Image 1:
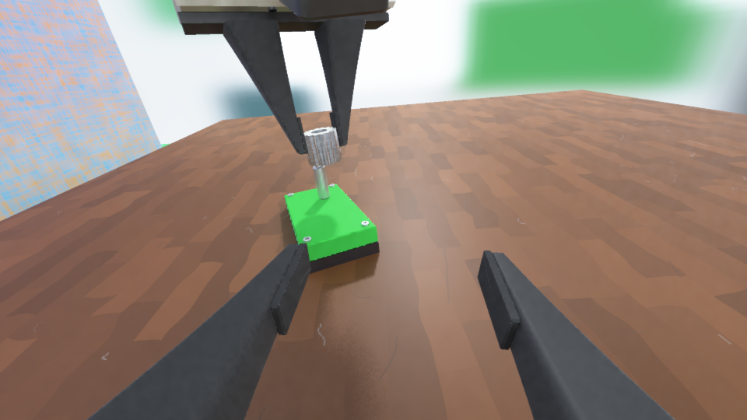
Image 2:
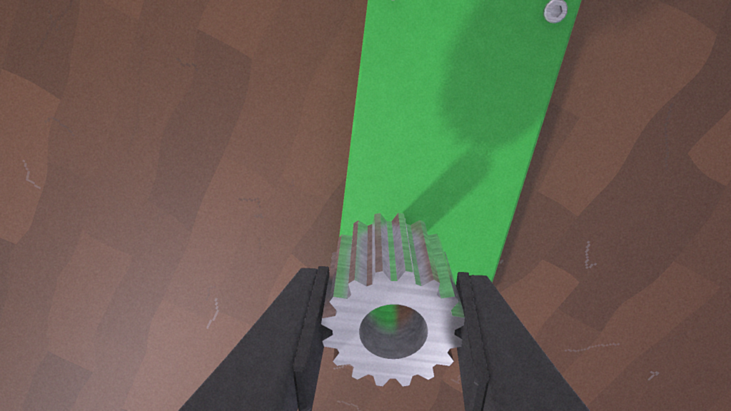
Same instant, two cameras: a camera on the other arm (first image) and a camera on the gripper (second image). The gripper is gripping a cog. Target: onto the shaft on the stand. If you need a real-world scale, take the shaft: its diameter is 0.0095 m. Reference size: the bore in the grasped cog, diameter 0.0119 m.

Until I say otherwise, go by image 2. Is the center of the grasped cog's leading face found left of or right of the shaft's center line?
Left
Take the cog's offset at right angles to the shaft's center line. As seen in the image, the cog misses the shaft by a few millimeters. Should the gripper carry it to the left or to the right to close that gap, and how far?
To the right, 3.0 mm
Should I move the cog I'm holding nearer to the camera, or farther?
I should move it farther.
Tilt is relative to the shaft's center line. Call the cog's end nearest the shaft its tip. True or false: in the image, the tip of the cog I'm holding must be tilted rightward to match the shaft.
True
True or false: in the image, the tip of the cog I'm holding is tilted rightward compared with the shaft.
False
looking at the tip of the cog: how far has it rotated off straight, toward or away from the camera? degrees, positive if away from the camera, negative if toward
+2°
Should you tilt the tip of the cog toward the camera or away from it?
toward
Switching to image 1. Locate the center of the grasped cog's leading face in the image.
(325, 161)
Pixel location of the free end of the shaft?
(318, 165)
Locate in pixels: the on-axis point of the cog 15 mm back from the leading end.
(321, 141)
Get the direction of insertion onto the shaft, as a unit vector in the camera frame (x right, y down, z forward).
[0.10, 0.91, 0.40]
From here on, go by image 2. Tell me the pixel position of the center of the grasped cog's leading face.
(388, 264)
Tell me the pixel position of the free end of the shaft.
(401, 291)
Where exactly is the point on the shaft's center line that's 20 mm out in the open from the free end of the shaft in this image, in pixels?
(401, 353)
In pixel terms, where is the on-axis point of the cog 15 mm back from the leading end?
(391, 306)
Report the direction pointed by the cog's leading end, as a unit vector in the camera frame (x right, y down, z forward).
[0.02, -0.41, 0.91]
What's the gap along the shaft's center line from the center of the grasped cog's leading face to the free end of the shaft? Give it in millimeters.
5.0 mm
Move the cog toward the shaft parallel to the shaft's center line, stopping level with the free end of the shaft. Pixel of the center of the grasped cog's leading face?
(389, 252)
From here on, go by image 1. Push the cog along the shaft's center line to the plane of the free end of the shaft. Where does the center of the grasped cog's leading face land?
(326, 167)
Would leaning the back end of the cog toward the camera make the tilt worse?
Yes
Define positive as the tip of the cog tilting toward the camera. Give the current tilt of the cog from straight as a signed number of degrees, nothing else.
-3
